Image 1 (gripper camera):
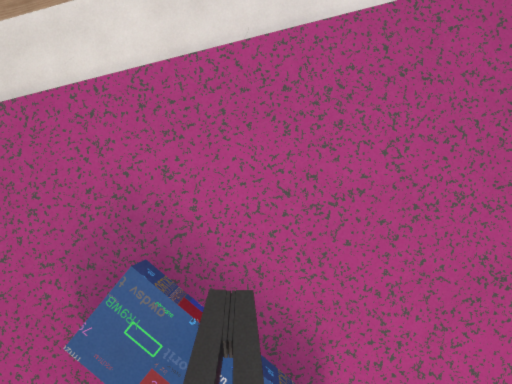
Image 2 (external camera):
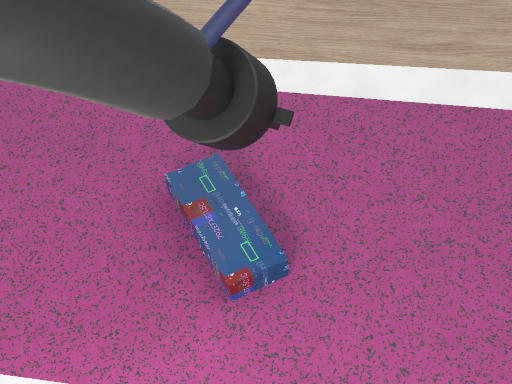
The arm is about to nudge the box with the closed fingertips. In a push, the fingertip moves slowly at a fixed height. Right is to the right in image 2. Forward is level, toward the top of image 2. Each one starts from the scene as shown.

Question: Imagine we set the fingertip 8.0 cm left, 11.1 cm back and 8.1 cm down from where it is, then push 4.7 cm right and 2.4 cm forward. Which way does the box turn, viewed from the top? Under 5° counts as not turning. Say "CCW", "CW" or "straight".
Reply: CCW

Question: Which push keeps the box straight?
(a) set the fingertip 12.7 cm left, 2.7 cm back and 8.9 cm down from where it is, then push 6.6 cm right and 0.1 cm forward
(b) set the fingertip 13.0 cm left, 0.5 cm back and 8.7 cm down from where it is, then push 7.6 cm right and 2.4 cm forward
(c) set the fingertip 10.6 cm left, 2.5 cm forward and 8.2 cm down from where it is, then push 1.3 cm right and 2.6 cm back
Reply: (c)

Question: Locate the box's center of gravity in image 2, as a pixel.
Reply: [224, 223]

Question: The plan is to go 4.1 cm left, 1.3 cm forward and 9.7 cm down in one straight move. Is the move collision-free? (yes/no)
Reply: no

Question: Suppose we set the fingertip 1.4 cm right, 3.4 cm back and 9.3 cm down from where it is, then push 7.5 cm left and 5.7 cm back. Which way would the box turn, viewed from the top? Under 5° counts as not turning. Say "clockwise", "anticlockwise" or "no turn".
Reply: clockwise

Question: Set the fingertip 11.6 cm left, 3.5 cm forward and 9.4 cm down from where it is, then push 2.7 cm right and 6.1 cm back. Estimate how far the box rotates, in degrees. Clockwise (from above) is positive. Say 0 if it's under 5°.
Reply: -17

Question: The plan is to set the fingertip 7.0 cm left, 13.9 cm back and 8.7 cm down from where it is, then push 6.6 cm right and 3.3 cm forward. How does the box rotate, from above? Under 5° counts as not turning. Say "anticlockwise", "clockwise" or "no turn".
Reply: anticlockwise

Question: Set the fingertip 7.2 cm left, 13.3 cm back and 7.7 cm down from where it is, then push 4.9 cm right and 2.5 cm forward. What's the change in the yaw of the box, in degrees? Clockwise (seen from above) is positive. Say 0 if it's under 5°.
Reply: -21

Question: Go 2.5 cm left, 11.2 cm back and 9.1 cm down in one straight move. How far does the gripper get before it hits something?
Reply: About 10.9 cm

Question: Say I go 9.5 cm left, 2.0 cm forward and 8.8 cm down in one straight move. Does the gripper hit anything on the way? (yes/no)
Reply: yes
